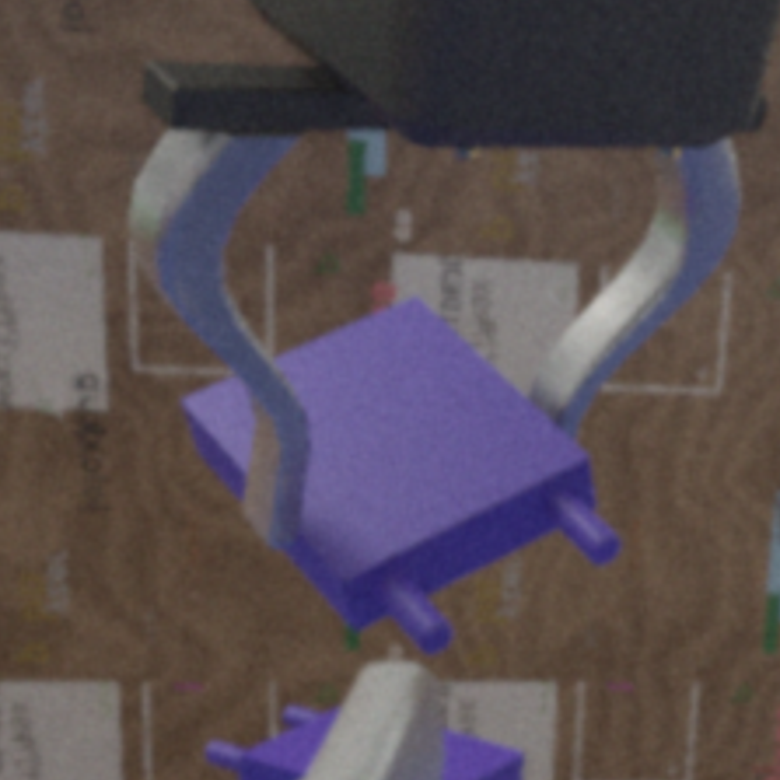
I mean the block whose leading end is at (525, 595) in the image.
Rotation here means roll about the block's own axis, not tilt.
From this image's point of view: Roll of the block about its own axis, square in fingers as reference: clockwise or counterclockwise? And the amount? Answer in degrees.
Counterclockwise, 22 degrees
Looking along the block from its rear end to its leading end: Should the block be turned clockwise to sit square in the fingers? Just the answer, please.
No
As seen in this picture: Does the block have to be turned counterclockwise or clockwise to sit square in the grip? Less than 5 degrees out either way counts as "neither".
Clockwise
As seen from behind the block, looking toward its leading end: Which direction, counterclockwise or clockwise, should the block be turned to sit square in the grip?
Counterclockwise
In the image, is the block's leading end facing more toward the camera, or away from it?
Toward
